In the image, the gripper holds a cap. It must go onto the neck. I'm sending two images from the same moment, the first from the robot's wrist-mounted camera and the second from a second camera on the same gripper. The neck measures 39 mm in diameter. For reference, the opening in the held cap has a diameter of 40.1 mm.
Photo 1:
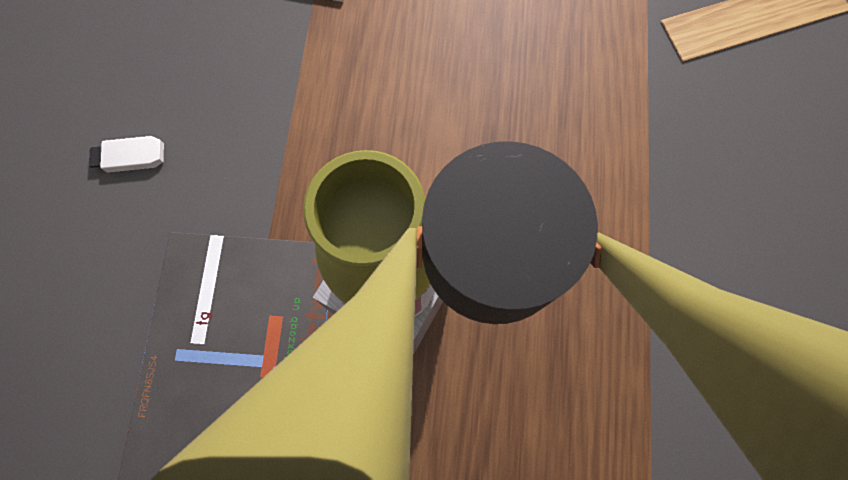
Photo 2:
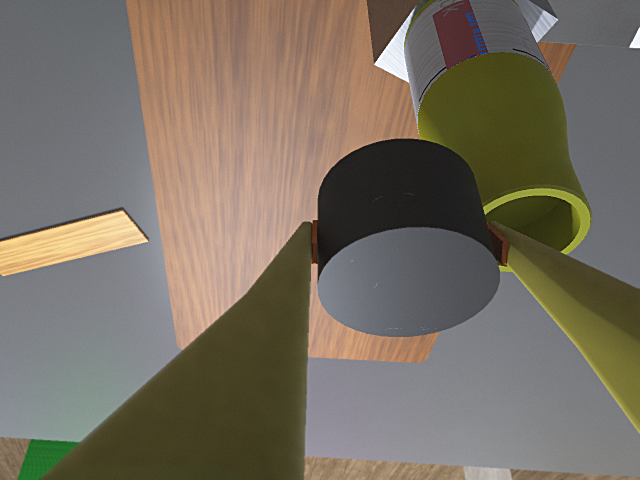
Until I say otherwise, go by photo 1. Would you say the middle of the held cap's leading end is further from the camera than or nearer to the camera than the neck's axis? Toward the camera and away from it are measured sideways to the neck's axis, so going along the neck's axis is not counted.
nearer
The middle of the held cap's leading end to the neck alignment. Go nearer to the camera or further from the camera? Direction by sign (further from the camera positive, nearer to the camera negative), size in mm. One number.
14.5
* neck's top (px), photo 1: x=364, y=205
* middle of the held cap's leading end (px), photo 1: x=494, y=252
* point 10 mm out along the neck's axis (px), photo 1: x=360, y=194
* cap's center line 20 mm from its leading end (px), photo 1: x=503, y=233
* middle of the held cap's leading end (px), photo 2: x=396, y=200
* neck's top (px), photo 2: x=524, y=233
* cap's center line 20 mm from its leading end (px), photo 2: x=403, y=254
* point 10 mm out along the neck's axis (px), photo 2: x=533, y=258
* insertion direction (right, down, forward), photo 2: [0.00, -0.74, 0.67]
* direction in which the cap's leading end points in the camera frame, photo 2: [0.00, -0.74, 0.67]
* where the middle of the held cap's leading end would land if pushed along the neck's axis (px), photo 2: x=395, y=196
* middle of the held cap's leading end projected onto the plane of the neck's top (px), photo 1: x=493, y=253
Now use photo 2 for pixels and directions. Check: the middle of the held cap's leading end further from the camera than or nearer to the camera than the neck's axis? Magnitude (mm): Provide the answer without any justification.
28.0 mm nearer
